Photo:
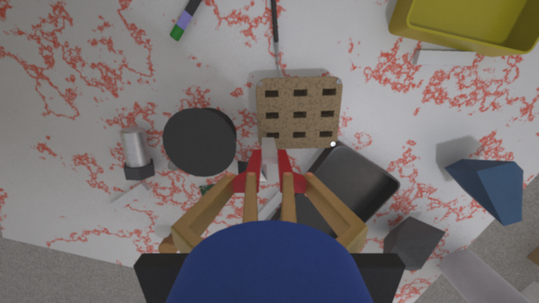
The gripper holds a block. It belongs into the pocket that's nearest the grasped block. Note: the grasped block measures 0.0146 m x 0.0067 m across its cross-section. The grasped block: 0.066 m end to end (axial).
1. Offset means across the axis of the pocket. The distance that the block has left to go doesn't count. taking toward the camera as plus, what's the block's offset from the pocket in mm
-4.9 mm
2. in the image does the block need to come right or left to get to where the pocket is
right
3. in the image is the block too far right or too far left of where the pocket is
too far left
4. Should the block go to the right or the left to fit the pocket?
It should go to the right.
